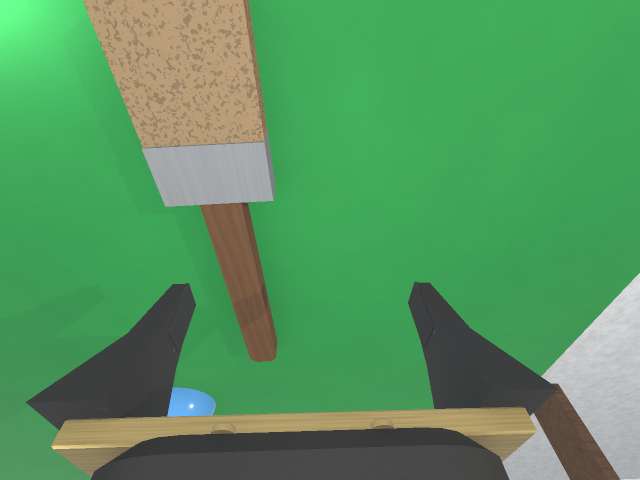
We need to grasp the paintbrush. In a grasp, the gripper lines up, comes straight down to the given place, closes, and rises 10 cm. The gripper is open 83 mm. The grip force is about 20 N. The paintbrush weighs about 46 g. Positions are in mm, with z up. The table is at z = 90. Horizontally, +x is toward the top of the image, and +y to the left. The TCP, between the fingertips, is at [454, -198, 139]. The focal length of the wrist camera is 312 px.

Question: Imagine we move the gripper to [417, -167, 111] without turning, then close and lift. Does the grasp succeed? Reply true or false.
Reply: false

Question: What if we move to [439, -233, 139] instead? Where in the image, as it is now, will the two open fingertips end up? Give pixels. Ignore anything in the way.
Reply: [289, 316] and [486, 313]

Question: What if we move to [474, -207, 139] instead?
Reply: [203, 251] and [446, 251]

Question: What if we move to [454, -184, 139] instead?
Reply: [155, 295] and [375, 293]

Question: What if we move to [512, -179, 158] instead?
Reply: [4, 176] and [394, 180]

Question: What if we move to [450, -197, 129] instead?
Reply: [200, 280] and [400, 279]

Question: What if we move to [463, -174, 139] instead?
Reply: [118, 278] and [351, 276]
